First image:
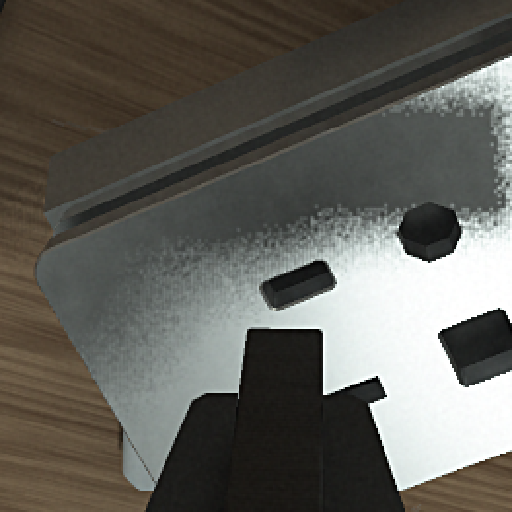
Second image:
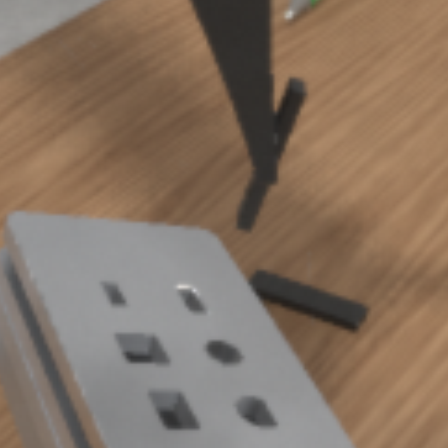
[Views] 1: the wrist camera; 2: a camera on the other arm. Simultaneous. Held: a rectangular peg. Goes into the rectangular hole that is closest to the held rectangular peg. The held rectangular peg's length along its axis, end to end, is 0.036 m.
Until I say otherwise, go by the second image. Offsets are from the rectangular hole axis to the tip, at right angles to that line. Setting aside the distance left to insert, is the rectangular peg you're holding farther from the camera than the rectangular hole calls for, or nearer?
Farther
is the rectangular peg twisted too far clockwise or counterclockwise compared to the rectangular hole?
clockwise
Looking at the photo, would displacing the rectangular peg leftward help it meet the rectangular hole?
Yes
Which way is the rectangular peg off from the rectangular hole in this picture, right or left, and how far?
Right, 4.6 mm
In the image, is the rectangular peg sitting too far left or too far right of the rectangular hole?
Right
